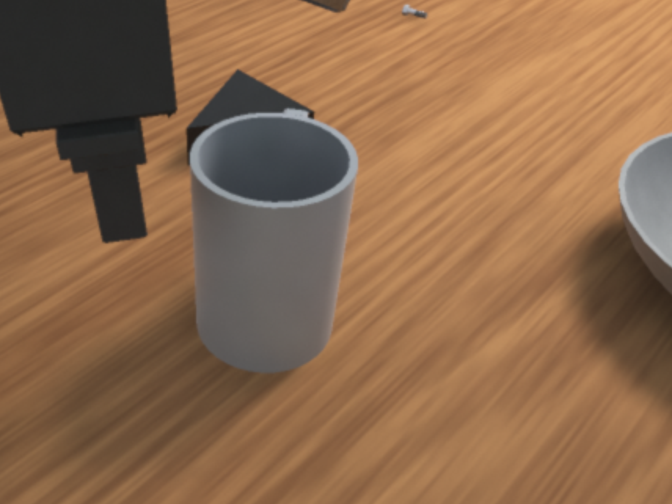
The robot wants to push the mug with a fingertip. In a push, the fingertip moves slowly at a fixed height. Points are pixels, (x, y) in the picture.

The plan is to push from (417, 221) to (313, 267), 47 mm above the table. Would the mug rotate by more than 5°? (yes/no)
yes
